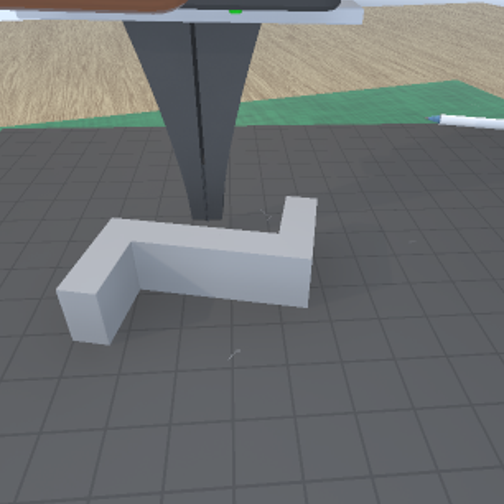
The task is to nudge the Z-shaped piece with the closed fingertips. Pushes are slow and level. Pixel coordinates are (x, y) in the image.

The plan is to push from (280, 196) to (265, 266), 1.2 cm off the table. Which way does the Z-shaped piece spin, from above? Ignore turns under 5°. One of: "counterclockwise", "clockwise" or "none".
clockwise
